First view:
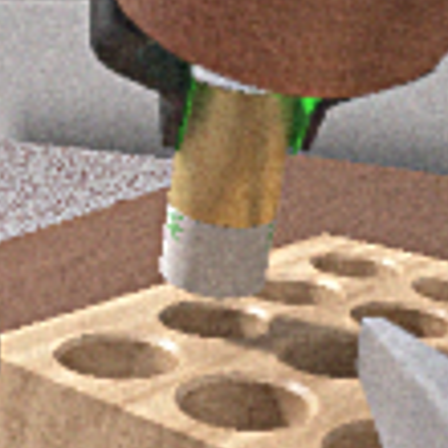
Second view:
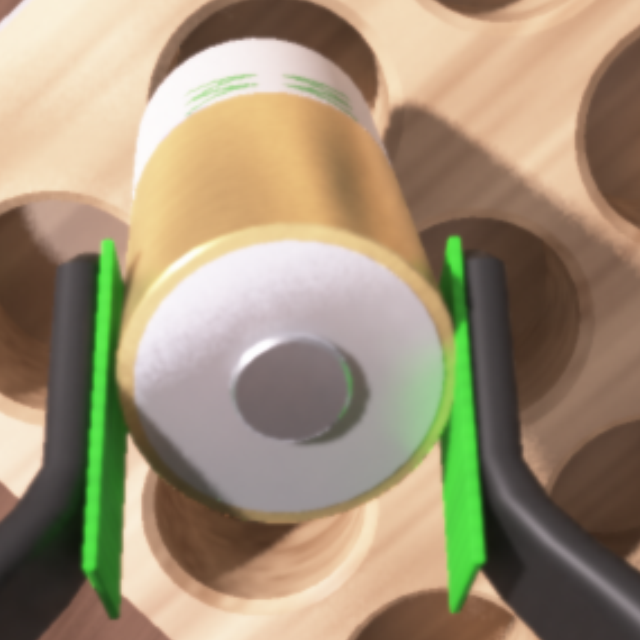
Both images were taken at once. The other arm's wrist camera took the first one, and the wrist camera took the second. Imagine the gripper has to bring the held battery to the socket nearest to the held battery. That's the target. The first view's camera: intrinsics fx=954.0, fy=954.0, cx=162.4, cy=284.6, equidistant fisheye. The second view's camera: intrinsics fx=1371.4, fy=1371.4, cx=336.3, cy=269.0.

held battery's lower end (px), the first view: (212, 275)
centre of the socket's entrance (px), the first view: (216, 318)
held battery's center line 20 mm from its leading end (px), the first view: (224, 200)
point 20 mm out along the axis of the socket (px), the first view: (220, 241)
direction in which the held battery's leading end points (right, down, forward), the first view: [-0.11, 0.89, 0.44]
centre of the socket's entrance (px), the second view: (275, 114)
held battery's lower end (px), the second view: (258, 154)
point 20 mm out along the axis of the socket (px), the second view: (275, 145)
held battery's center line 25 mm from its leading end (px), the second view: (271, 248)
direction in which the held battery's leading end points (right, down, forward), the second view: [-0.10, -0.42, 0.90]
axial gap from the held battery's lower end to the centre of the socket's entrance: 11.9 mm
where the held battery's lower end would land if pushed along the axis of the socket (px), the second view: (259, 135)
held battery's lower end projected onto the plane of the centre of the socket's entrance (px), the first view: (210, 321)

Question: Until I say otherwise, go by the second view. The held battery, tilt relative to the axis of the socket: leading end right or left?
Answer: left

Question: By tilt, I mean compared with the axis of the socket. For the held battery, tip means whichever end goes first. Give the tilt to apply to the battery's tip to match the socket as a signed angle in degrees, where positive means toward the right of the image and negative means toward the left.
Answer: +3.4°

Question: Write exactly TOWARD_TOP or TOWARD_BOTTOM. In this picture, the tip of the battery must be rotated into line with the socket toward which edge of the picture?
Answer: TOWARD_BOTTOM

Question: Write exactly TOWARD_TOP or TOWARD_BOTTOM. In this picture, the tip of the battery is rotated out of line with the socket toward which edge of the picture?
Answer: TOWARD_TOP

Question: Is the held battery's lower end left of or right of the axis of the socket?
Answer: left

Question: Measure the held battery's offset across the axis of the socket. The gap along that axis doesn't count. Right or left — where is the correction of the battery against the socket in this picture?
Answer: Right

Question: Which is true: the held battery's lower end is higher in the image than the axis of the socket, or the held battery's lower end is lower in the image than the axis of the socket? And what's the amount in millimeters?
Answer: 2.5 mm lower

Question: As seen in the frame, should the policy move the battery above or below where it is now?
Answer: Above
